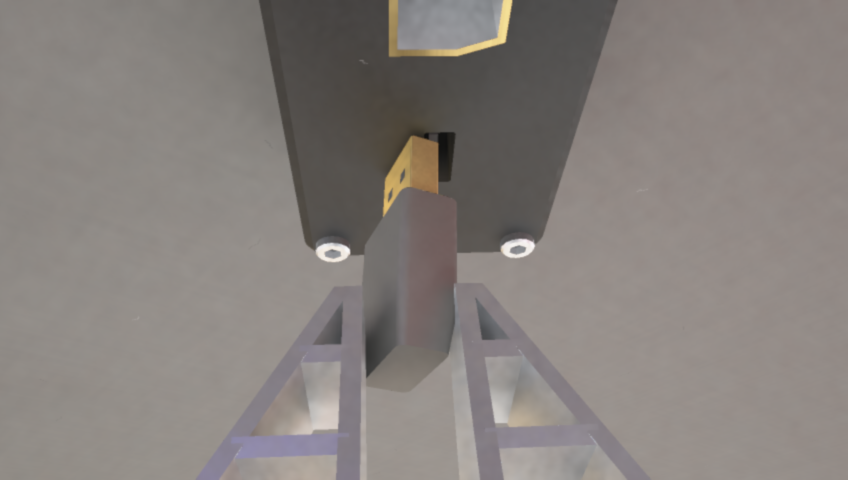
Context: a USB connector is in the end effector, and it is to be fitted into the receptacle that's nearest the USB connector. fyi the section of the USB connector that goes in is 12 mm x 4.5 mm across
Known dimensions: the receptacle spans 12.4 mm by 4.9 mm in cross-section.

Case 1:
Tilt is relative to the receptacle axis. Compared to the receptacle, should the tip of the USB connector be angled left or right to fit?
Left.

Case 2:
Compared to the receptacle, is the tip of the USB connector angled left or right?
Right.

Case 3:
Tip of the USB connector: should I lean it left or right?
Left.

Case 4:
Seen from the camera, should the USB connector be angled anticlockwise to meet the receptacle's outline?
Yes

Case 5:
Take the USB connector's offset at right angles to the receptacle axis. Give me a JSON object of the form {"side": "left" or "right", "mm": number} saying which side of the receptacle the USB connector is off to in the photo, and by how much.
{"side": "left", "mm": 4.3}

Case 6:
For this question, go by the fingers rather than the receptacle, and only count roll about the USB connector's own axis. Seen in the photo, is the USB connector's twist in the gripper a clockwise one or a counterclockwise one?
It's a clockwise twist.

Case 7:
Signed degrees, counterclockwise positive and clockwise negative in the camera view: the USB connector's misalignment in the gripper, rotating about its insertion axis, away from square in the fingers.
-20.6°

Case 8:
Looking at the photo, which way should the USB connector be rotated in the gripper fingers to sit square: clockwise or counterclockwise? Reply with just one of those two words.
counterclockwise
